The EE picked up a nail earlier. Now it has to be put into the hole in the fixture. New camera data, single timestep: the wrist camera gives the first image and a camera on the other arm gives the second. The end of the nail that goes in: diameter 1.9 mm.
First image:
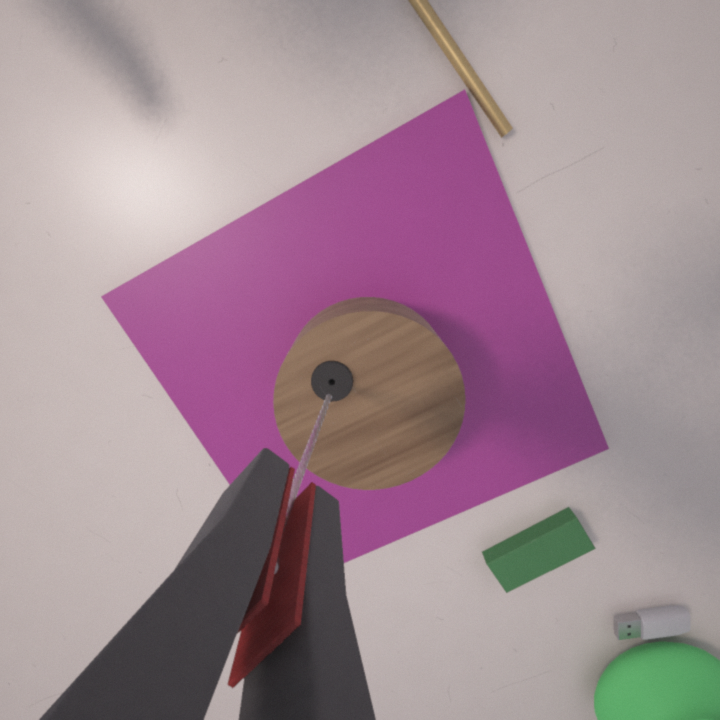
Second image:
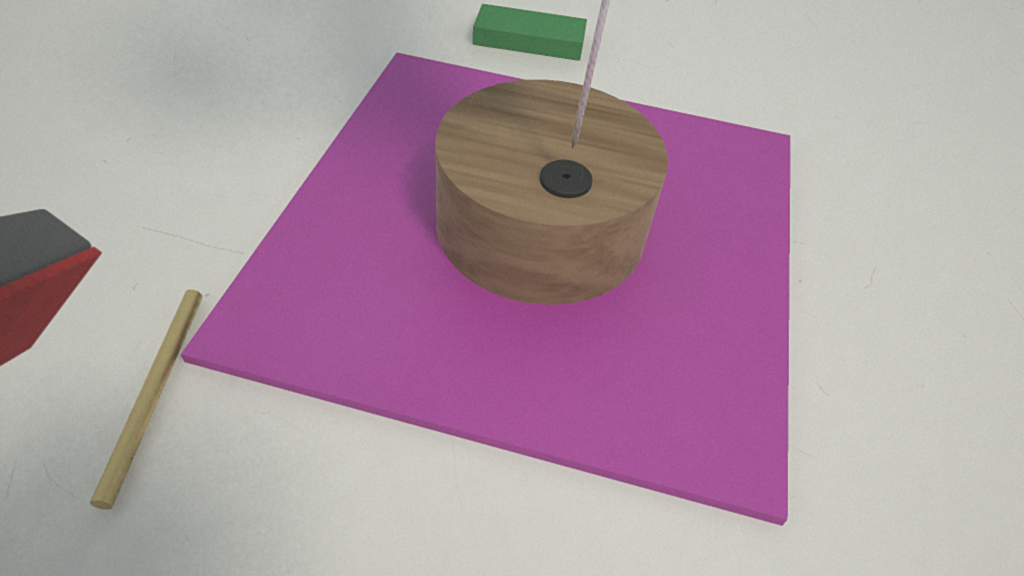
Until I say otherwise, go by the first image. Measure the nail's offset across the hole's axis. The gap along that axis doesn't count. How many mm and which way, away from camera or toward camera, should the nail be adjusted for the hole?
0.7 mm toward the camera.

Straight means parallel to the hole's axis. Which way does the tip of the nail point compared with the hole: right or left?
Right

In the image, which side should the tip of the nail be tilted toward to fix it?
Left

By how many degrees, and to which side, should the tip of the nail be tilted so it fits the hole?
4° to the left
